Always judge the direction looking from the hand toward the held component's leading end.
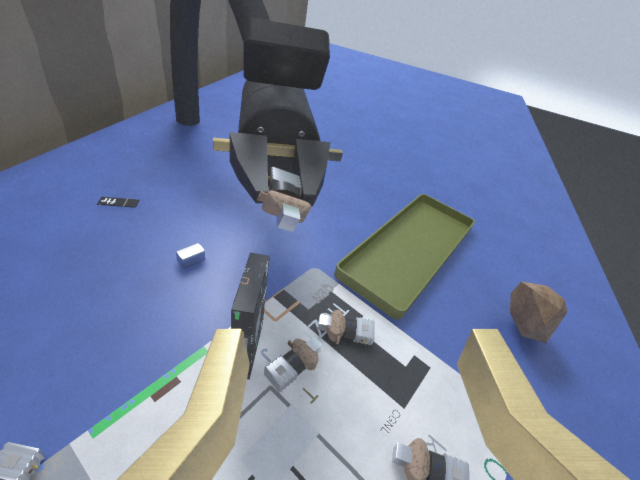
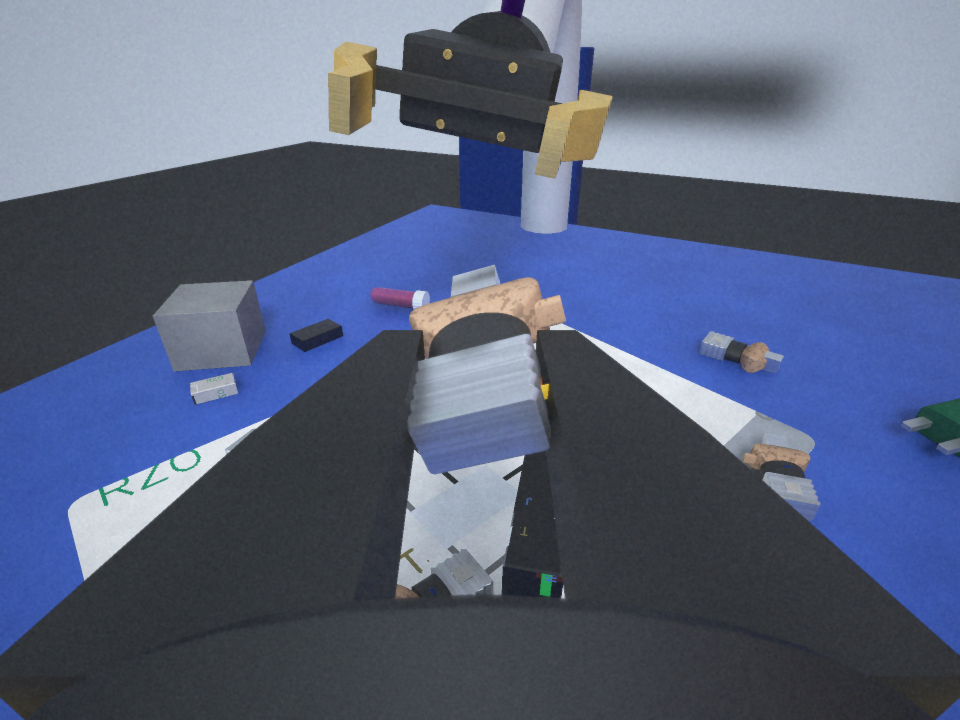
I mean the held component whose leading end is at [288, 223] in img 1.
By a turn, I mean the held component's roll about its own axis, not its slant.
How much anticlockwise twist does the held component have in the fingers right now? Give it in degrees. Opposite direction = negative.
16.8
